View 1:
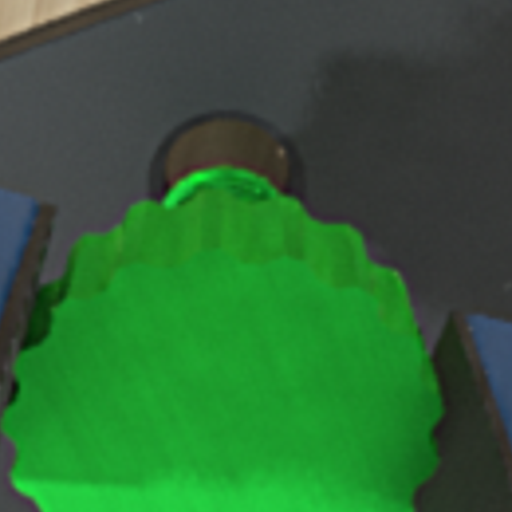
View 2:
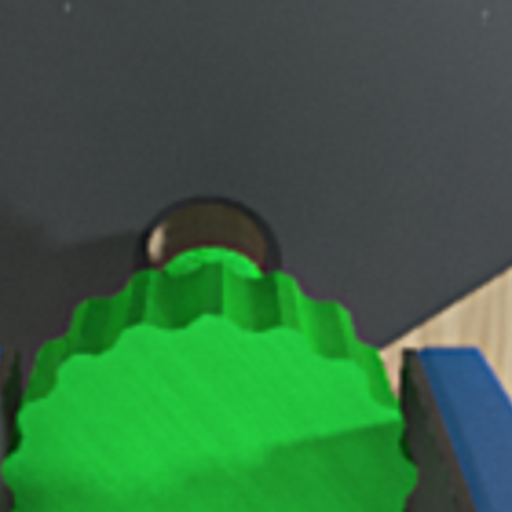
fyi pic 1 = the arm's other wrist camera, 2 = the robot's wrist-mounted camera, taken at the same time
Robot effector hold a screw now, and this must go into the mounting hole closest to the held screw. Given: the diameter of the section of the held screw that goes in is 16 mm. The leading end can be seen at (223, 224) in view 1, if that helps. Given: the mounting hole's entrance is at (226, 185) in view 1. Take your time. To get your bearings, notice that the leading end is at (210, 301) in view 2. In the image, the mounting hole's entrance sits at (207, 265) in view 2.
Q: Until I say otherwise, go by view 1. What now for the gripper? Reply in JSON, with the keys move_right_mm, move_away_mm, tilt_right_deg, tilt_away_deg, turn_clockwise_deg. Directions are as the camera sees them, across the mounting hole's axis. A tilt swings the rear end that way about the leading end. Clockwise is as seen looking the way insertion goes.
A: {"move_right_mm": 0.4, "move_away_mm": 0.1, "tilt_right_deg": 0, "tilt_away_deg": 0, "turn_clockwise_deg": 0}
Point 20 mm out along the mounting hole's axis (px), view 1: (227, 255)
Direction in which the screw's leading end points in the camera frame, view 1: [-0.02, -0.44, 0.90]
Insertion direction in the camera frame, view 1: [-0.03, -0.44, 0.90]
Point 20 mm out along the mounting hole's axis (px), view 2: (206, 328)
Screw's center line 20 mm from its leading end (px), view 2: (209, 376)
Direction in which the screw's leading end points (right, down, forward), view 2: [-0.02, -0.44, 0.90]
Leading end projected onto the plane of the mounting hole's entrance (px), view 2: (210, 265)
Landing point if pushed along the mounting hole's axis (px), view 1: (223, 184)
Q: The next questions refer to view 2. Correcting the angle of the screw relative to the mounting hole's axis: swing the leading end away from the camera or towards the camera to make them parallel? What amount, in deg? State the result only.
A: 0°
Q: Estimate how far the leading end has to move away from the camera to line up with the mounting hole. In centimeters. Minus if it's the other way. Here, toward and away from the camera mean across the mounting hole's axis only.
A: 0.0
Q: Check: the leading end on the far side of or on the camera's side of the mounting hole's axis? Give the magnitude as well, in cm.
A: 0.0 cm
